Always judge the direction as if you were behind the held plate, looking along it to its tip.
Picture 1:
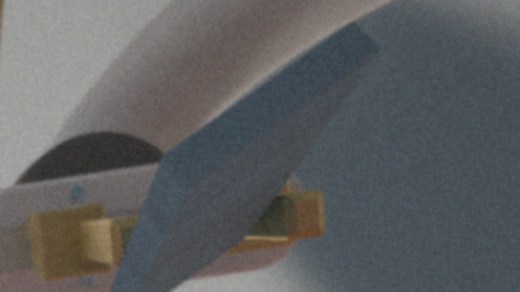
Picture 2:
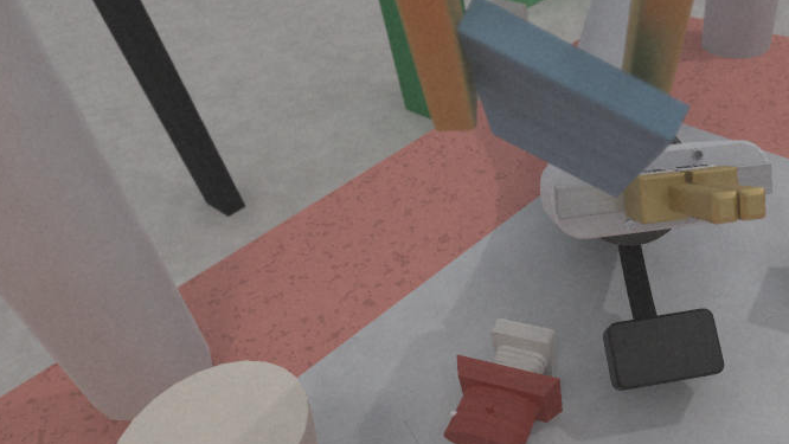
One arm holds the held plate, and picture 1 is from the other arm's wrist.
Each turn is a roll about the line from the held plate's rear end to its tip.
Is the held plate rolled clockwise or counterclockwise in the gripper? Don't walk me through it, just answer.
Clockwise
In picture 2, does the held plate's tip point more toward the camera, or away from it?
Away
